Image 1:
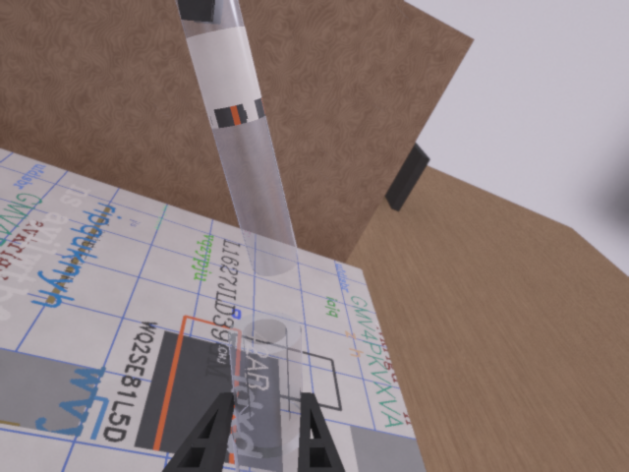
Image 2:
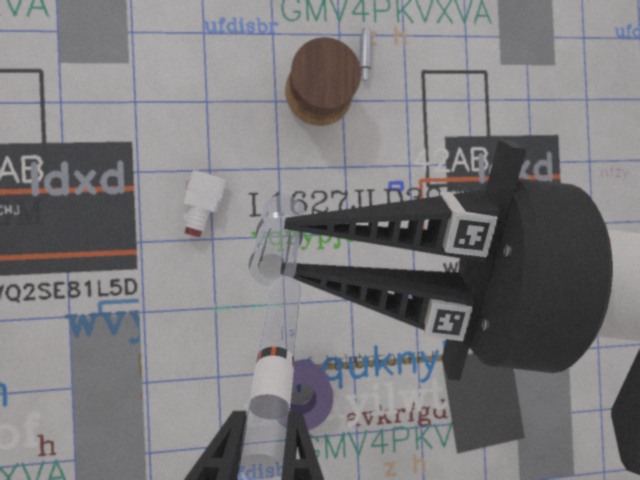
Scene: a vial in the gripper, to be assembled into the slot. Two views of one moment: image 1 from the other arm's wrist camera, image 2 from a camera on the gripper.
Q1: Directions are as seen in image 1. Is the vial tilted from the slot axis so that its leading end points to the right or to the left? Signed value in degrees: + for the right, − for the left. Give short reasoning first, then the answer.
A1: Leading end at [276, 265]
30 mm back along its center line: [241, 132]
If it were straight, that would be at [270, 129]
The difference has a component of 29.0 px to the left
At about 5.09 px/mm, that's 29.0 / 5.09 = 5.7 mm
Its rear end leans asin(5.7 / 30) = 11° that way, so its leading end points to the right
So: 11
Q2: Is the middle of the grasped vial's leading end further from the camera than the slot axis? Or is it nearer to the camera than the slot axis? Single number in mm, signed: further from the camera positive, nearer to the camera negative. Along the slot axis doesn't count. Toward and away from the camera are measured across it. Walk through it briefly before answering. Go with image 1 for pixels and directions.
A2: Image 1: leading end at [276, 265], slot at [264, 331]
Image 2: leading end at [285, 286], slot at [272, 266]
Let g be the gap along the axis, d the offset away from image 1's camera, and s the offset to the right in image 1
s ≈ 3.5 mm
In image 1 it looks 14.1 mm out along the axis: 0.82 g + 0.57 d - 0.01 s = 14.1
In image 2 it looks 6.1 mm across the axis (right is positive): -0.97 d - 0.24 s = 6.1
Solving: g = 22.2 mm, d = -7.2 mm
So: -7.2
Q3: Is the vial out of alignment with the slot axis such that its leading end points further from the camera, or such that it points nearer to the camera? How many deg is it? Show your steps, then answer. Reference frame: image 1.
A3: If it were straight, the vial would be seen about 63° from end-on
It's seen about 65° from end-on
Its rear end leans 65 - 63 = 2° further from the camera, so its leading end points nearer to the camera
So: 2 deg nearer
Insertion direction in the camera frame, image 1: [0.01, 0.92, 0.39]
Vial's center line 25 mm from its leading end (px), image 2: [278, 340]
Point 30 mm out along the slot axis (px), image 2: [263, 307]
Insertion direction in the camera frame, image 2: [0.01, -0.41, 0.91]
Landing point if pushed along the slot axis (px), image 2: [290, 258]
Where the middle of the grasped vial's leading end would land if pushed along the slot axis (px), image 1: [280, 347]
